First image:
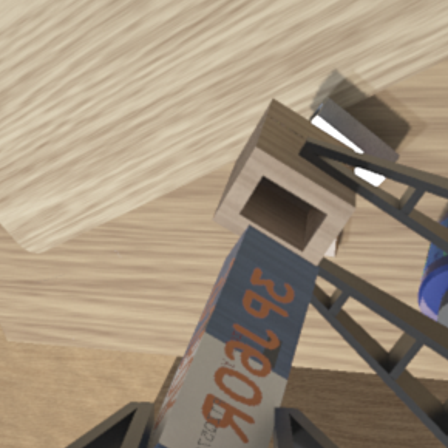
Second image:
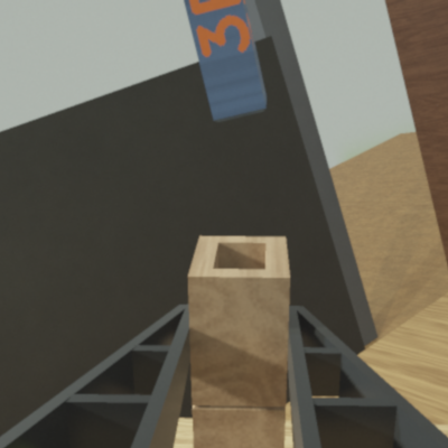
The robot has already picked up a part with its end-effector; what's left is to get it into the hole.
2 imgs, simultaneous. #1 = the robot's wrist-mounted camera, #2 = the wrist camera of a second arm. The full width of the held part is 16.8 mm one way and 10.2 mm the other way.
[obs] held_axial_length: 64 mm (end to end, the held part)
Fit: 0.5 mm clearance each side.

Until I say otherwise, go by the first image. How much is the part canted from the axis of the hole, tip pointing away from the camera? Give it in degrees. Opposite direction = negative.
-12.8
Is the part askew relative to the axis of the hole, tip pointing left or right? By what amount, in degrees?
4.8° right
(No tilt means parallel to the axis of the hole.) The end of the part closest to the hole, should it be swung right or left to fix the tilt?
It should be swung left.
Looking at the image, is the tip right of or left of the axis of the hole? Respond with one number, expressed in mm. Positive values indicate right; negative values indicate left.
-0.2
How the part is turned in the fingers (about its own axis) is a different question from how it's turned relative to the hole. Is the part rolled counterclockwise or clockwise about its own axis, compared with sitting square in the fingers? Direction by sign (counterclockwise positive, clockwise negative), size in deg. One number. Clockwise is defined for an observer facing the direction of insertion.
-27.3
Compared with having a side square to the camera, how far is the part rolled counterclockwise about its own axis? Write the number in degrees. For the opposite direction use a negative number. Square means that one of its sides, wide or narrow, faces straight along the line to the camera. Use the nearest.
-14.0
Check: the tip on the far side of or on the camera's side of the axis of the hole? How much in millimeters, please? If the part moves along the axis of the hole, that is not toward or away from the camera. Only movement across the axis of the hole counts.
0.3 mm to the camera's side
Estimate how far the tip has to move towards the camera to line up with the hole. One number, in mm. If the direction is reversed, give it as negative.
-0.3
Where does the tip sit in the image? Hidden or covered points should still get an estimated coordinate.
[272, 261]
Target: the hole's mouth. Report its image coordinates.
[283, 214]
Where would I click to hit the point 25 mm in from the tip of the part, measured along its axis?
[245, 335]
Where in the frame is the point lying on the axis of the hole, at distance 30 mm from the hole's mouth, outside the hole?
[273, 262]
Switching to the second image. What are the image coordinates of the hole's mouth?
[241, 255]
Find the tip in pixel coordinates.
[242, 111]
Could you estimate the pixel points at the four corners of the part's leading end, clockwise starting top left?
[223, 111], [264, 102], [263, 111], [217, 122]
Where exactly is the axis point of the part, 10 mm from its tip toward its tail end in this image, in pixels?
[230, 60]
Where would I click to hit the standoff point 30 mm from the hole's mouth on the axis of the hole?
[241, 113]
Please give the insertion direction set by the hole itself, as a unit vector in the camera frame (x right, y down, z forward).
[-0.01, 0.92, 0.39]
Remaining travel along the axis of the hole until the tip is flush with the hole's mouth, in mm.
30.3 mm
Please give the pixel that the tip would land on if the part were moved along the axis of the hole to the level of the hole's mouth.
[242, 254]
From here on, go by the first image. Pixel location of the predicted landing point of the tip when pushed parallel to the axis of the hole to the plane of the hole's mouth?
[282, 213]
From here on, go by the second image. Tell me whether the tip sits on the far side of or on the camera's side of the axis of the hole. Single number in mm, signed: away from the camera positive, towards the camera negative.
+0.3
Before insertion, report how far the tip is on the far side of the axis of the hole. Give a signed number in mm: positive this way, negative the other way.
+0.3
